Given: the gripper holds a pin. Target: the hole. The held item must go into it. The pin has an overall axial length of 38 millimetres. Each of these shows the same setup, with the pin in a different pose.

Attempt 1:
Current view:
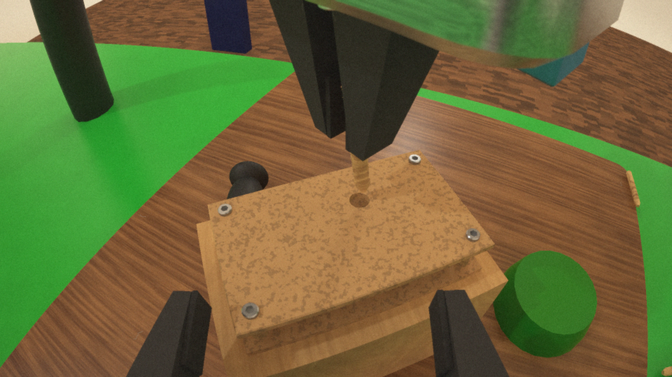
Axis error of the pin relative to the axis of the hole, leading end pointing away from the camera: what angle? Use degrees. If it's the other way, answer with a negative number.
0
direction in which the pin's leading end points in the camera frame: [0.13, 0.71, 0.69]

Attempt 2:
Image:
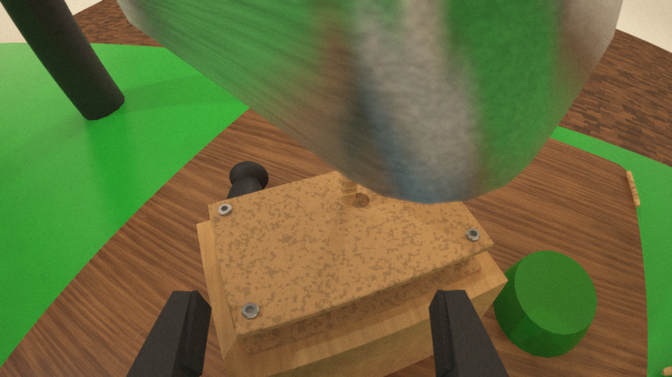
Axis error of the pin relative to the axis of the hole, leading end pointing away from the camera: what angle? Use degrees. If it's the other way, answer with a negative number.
-2
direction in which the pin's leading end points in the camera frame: [-0.07, 0.72, 0.69]
